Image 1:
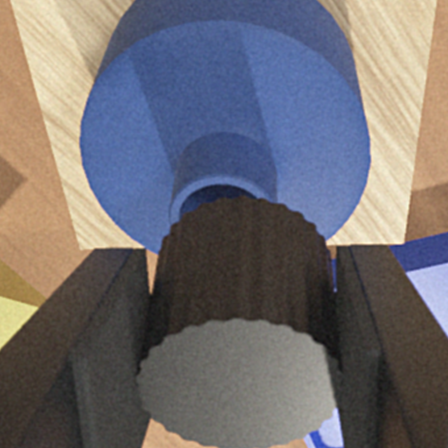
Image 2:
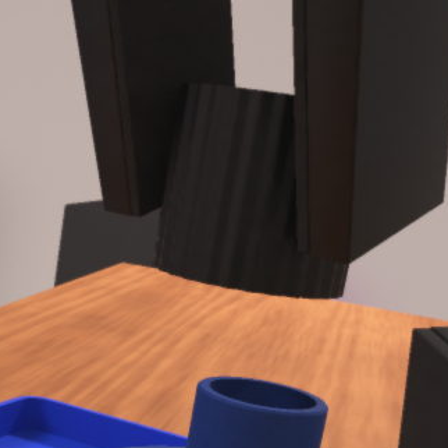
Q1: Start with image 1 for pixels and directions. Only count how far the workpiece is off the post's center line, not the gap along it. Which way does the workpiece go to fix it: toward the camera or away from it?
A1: Away from the camera, 3 mm.
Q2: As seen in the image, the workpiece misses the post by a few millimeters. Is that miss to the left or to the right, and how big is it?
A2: To the right, 4 mm
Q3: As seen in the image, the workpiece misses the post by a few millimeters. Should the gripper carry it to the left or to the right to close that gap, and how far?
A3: To the left, 4 mm
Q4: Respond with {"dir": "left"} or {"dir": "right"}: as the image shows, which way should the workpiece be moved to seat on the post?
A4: {"dir": "left"}
